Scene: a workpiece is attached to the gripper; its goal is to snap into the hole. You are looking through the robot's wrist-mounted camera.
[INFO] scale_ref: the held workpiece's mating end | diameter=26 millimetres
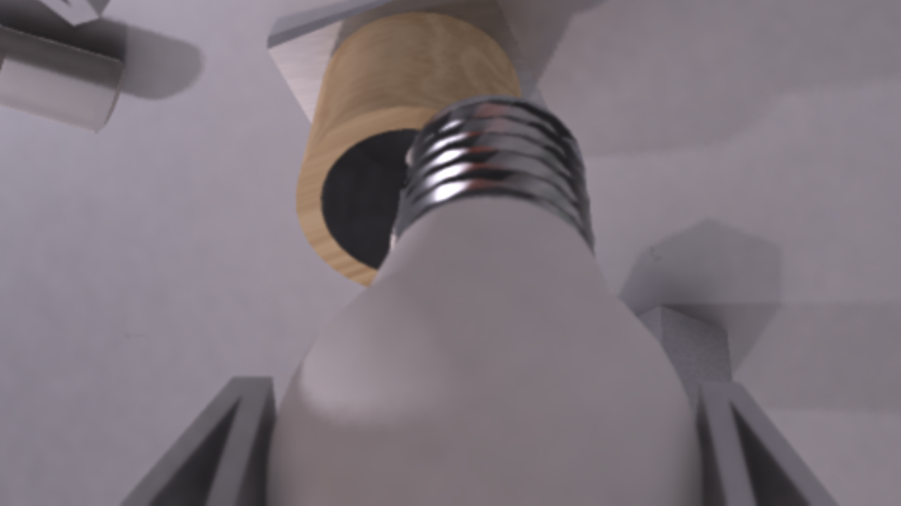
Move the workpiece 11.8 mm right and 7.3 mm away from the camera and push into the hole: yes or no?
No. That move goes the wrong way. Swing the workpiece's back end 2 degrees right and 2 degrees away from the camera, pivoting on its leading end. Move the workpiece 11.8 mm left and 7.3 mm away from the camera. Then guide it straight in.
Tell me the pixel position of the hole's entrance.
(412, 205)
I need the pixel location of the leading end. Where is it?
(495, 169)
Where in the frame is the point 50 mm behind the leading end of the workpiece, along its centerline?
(486, 444)
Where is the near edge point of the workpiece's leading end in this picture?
(499, 96)
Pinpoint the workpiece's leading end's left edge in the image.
(412, 165)
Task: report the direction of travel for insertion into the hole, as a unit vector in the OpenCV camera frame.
[-0.02, -0.45, 0.89]
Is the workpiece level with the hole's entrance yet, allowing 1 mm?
Yes
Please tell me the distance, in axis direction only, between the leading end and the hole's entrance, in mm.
0.8 mm
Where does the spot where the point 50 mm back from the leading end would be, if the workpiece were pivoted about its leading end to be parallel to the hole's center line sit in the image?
(503, 460)
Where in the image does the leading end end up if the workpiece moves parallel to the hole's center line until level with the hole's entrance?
(495, 165)
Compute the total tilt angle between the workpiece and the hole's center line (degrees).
3 degrees
